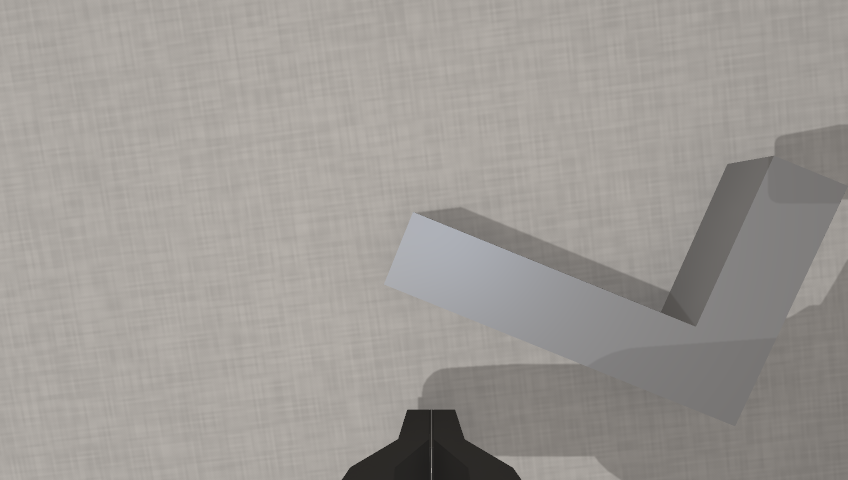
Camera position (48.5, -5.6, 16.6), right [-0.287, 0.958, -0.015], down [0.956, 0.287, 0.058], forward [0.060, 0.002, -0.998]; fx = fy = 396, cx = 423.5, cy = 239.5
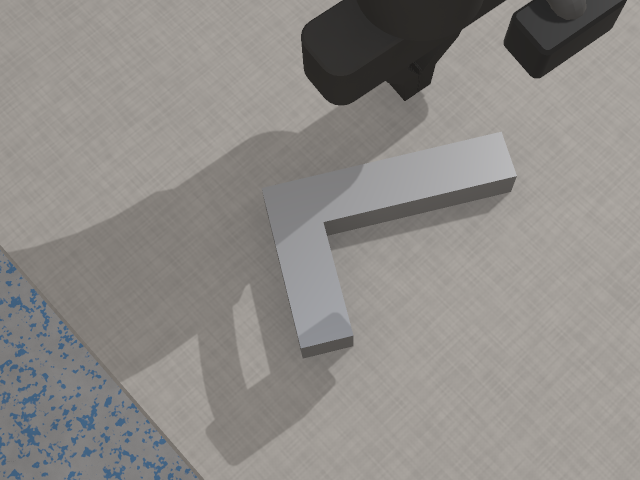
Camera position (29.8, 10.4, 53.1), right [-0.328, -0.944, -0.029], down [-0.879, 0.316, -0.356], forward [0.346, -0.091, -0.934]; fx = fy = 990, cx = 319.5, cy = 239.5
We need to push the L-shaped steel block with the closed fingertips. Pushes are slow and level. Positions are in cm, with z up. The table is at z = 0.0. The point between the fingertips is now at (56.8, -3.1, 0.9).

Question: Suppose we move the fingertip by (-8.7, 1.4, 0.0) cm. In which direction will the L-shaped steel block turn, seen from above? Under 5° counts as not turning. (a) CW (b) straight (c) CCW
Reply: a

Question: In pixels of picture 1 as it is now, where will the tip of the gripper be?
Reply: (526, 237)

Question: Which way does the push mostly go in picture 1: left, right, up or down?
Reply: up

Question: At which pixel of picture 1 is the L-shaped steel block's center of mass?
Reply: (623, 294)

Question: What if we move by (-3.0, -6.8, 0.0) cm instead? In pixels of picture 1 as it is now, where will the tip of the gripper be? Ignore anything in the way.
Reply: (292, 312)

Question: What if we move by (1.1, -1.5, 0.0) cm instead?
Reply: (389, 444)
